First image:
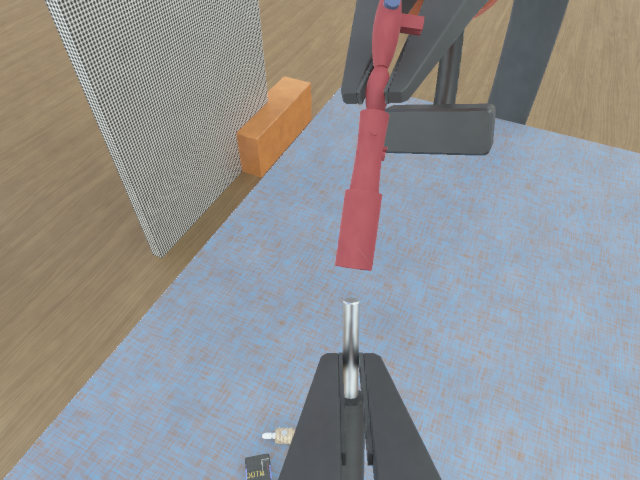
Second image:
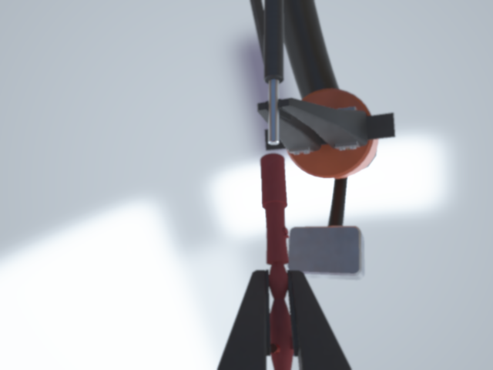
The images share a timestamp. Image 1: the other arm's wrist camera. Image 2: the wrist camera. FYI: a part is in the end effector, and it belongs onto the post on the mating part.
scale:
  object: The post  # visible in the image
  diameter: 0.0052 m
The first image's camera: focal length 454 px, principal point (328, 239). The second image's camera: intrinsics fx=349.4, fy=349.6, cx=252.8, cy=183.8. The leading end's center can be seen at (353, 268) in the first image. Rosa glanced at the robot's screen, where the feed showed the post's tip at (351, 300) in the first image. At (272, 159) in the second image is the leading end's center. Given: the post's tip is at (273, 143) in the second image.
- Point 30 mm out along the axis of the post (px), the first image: (352, 201)
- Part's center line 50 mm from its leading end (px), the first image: (375, 108)
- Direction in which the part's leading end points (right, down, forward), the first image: [-0.14, 0.99, -0.03]
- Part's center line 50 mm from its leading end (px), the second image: (277, 267)
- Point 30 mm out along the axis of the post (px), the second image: (273, 205)
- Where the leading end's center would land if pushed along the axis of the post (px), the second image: (272, 140)
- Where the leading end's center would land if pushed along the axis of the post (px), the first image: (352, 295)

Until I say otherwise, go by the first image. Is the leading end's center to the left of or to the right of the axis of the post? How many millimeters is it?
0 mm

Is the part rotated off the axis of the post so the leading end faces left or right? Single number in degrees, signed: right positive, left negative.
-7

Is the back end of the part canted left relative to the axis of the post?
No

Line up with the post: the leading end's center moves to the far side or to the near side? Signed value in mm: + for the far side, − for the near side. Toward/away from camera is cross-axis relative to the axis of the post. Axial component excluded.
-4

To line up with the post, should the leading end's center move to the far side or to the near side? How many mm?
Near side, 4 mm

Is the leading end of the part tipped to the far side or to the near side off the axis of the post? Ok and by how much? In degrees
Near side, 15°

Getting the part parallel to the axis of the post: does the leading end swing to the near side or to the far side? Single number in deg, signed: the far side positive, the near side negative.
15
